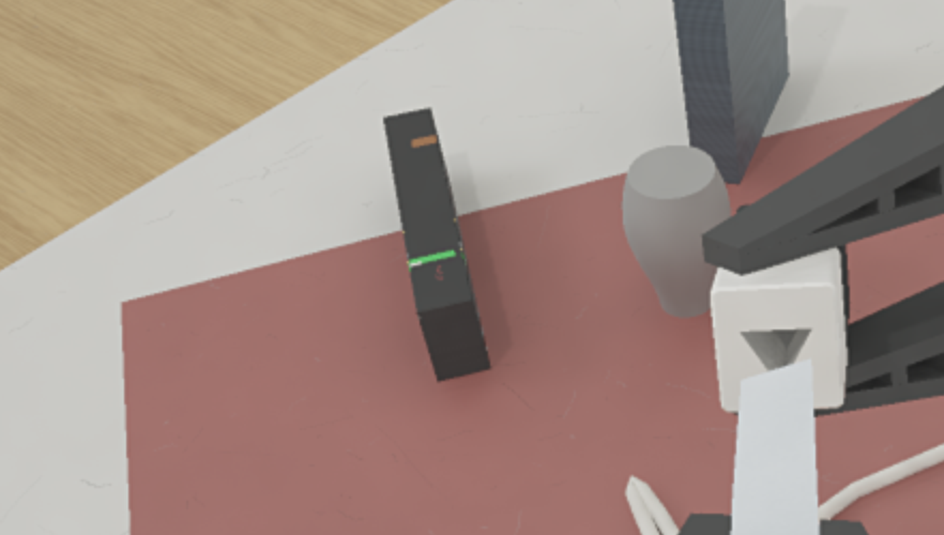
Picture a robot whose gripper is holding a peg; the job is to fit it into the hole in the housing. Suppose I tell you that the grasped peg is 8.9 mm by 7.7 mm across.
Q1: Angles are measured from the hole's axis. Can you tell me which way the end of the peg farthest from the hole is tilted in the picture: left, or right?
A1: Right
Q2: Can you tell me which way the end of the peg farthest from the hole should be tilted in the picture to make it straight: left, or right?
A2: Left
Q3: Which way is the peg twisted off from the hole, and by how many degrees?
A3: Counterclockwise, 14°
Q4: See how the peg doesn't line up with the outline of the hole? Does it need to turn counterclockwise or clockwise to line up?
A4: clockwise
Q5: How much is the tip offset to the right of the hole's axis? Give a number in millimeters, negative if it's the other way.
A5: 1
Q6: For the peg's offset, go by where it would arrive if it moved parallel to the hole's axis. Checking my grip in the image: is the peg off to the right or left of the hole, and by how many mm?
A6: Right, 1 mm
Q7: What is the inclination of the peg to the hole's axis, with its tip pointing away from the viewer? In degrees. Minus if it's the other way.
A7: 1
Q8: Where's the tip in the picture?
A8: [783, 387]
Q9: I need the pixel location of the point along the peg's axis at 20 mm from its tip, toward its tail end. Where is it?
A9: [782, 463]
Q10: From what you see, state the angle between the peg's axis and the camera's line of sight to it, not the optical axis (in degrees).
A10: 24 deg
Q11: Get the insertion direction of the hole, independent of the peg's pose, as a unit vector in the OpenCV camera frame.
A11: [0.06, -0.36, 0.93]
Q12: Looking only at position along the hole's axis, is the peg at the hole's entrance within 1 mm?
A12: no
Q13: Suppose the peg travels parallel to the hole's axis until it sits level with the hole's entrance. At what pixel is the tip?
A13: [788, 351]
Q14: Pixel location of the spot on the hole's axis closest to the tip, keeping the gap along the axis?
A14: [770, 386]
